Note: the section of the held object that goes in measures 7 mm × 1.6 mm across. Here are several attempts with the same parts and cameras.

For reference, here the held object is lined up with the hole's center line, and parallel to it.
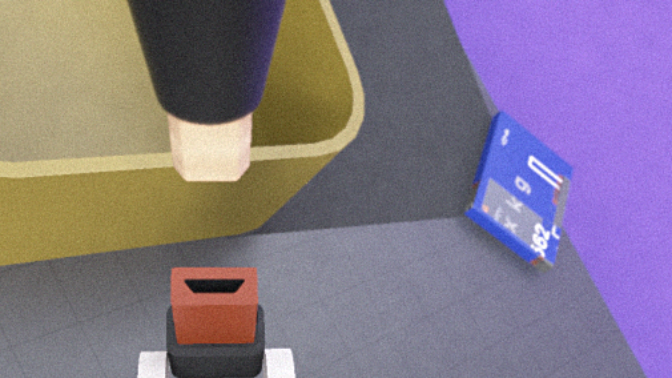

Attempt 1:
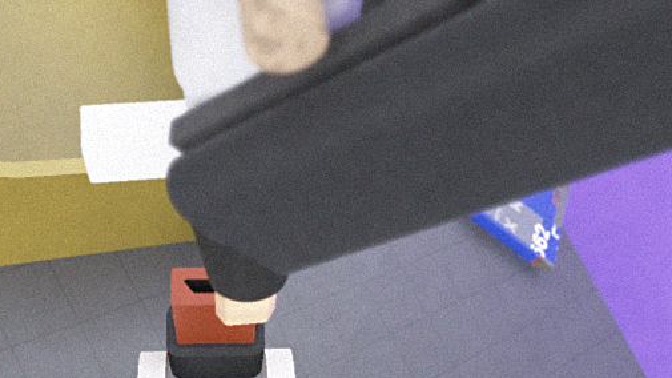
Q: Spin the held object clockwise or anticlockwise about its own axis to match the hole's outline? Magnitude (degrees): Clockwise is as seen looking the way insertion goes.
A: Clockwise, 4°
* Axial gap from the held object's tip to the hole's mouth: 0 mm

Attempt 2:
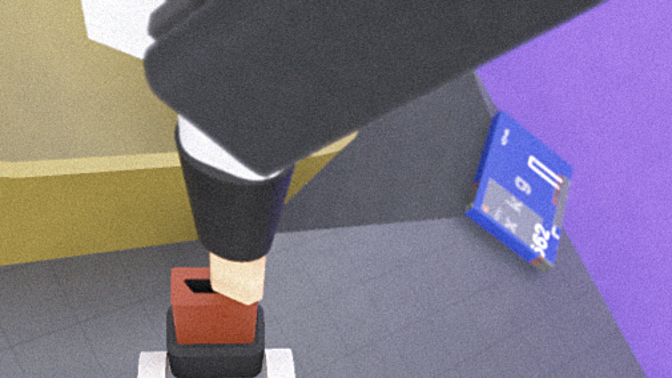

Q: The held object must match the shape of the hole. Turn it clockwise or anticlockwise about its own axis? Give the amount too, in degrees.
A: Anticlockwise, 28°
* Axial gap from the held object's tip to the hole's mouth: 0 mm
